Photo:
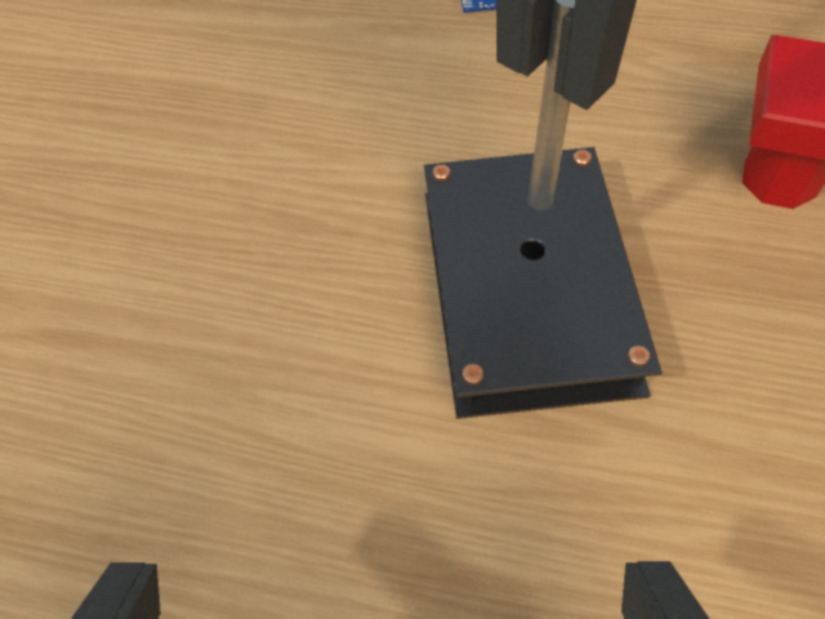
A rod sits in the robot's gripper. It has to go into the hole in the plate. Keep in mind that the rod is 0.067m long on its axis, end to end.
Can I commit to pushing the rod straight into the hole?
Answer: Yes. It's lined up and straight, so push it straight in.
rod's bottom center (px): [540, 200]
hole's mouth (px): [533, 249]
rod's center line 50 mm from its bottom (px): [561, 61]
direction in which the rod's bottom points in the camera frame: [0.04, 0.52, 0.85]

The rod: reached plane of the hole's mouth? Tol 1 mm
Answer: no
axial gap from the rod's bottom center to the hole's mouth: 24.2 mm
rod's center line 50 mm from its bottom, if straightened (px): [561, 62]
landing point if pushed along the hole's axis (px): [532, 250]
